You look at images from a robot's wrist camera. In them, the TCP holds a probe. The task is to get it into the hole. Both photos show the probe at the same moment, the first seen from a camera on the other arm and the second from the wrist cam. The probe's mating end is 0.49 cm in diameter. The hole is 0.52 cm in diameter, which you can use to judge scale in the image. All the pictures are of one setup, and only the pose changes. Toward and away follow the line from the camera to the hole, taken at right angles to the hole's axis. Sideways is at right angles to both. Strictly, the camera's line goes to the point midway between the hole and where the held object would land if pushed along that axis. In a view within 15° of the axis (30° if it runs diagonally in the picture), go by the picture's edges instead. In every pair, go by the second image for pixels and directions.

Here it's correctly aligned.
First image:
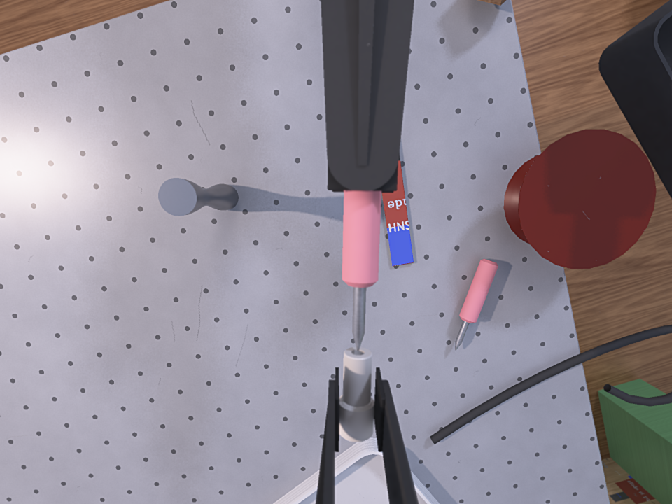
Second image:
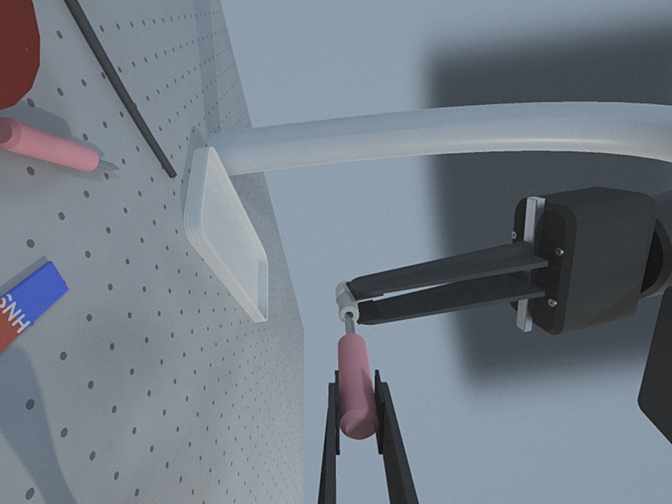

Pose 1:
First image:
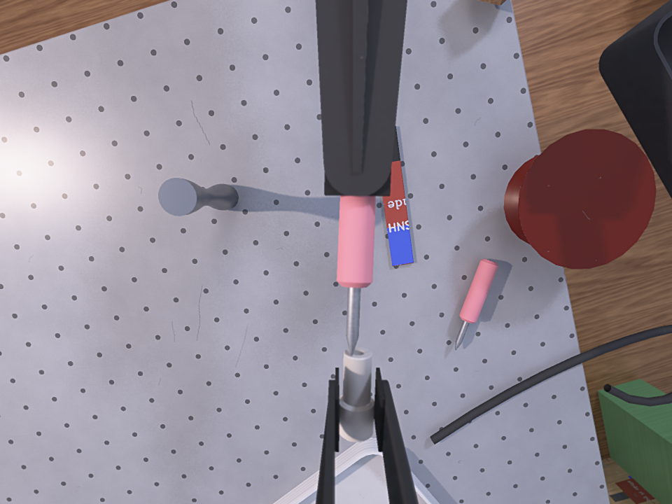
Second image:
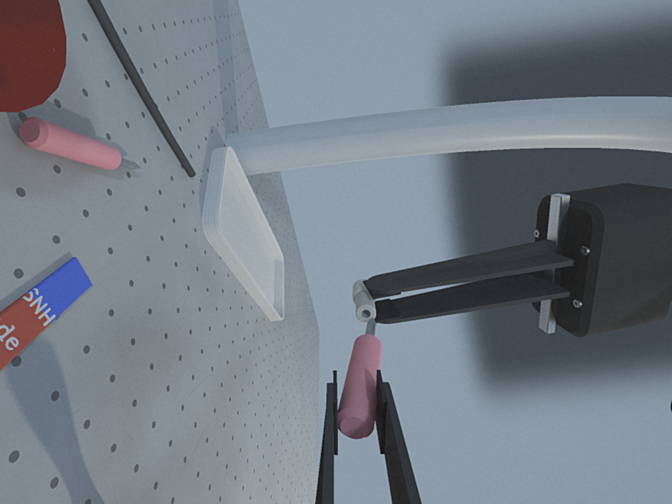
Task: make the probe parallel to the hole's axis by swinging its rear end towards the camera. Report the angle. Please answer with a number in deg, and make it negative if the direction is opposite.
-1.5
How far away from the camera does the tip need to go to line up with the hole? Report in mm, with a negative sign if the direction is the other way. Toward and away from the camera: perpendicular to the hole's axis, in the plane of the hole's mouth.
-3
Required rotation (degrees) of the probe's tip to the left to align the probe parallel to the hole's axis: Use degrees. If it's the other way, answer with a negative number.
8.6
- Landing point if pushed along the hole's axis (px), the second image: (372, 317)
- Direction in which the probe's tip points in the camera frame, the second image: [0.18, -0.31, 0.93]

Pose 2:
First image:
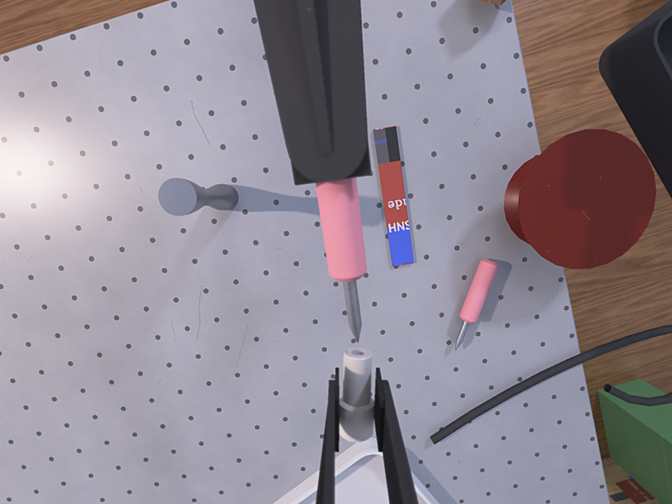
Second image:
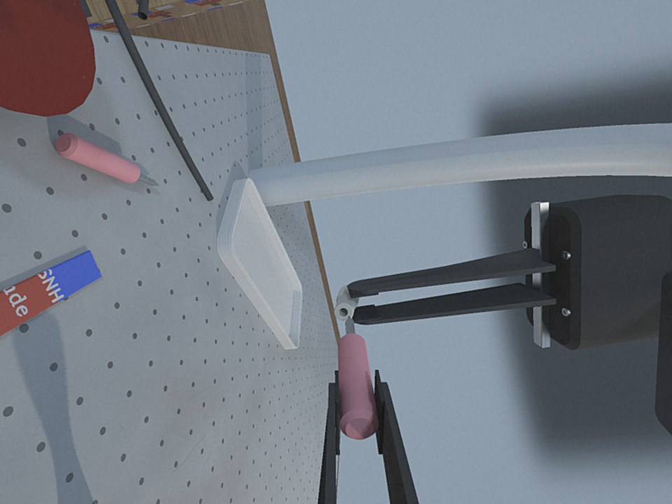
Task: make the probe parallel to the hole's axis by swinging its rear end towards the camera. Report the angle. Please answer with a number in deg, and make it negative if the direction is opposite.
5.4
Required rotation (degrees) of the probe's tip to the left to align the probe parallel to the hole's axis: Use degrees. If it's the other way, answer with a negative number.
-10.3
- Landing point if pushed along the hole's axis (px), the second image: (350, 312)
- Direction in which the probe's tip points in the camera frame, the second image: [-0.01, -0.32, 0.95]

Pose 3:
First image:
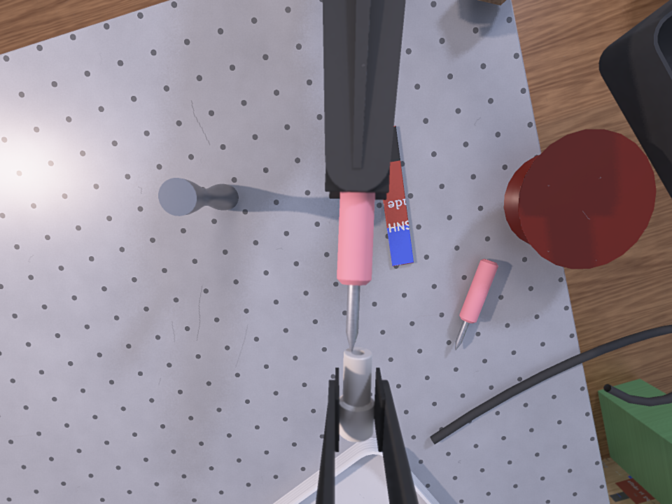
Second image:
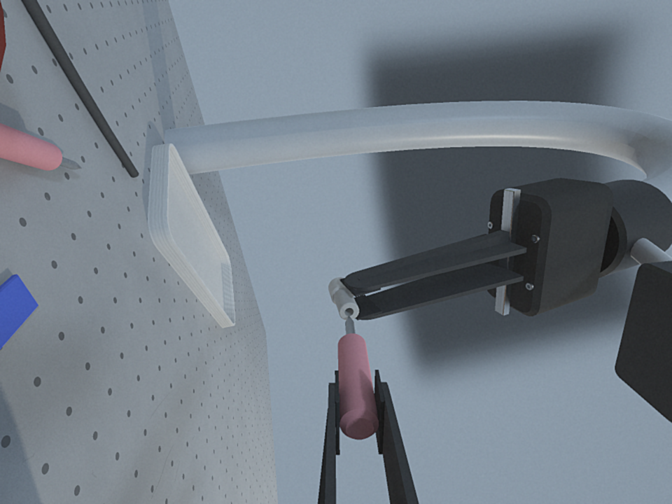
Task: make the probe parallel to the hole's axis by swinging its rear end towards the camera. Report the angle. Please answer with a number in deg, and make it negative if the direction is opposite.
-3.3
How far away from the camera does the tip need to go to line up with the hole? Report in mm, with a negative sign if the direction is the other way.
-2
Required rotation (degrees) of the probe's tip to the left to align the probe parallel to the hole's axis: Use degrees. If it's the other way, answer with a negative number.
8.1
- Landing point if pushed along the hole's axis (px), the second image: (348, 316)
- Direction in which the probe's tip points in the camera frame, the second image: [-0.01, -0.32, 0.95]

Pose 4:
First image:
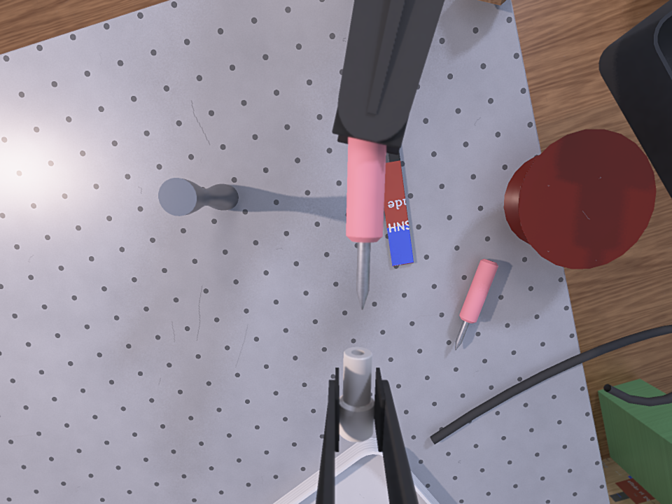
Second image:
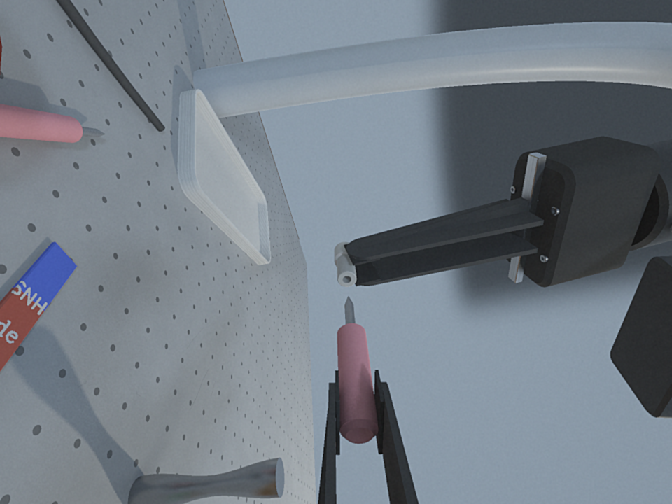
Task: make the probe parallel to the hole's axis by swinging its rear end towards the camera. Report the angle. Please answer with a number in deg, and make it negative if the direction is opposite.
0.0
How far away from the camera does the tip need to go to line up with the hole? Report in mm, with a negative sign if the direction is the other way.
1
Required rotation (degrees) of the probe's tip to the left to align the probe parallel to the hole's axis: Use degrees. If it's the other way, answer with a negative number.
0.0
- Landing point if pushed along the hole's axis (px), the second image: (346, 278)
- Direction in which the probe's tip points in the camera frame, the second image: [-0.02, -0.51, 0.86]
